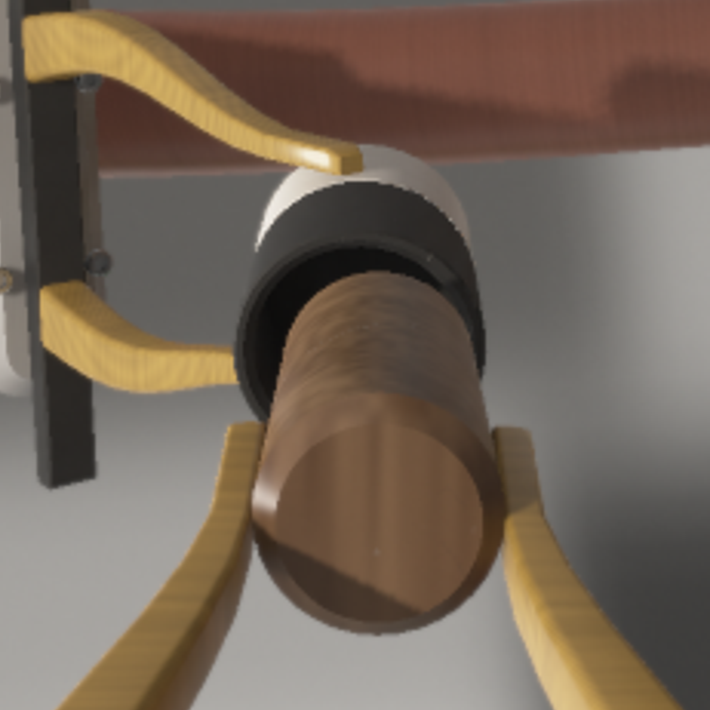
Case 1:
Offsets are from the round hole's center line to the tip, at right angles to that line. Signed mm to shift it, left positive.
2.3 mm
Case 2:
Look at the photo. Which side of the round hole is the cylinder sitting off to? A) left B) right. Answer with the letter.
B
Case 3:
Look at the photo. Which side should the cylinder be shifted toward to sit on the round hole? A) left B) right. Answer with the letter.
A
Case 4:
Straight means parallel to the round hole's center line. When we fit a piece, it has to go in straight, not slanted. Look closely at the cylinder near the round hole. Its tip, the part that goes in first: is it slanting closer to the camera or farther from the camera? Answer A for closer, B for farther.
B
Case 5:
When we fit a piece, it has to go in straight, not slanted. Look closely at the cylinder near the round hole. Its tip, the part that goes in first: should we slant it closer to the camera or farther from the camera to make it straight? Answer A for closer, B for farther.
A
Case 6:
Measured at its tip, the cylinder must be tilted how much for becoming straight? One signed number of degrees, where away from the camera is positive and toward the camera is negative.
-5°
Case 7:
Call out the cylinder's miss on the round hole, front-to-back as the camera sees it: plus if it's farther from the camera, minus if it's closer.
-2.5 mm
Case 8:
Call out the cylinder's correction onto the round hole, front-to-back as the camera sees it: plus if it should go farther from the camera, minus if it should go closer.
+2.5 mm
